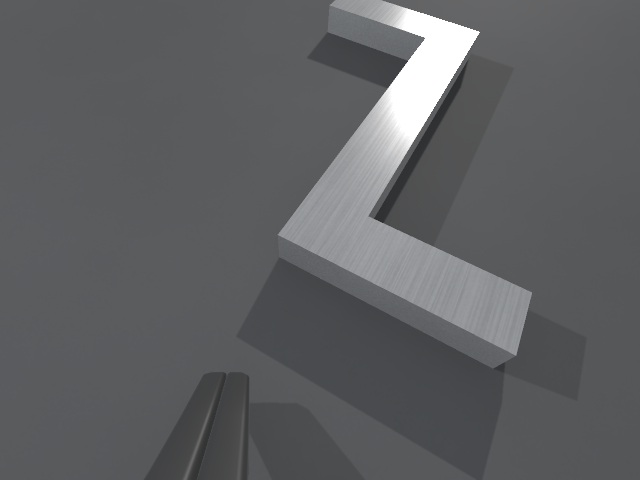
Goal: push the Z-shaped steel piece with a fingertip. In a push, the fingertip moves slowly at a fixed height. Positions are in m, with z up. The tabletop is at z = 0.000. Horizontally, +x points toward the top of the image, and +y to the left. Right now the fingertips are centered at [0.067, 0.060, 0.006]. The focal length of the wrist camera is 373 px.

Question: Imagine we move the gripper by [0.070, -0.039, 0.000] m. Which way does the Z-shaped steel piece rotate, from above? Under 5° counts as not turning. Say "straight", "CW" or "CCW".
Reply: straight
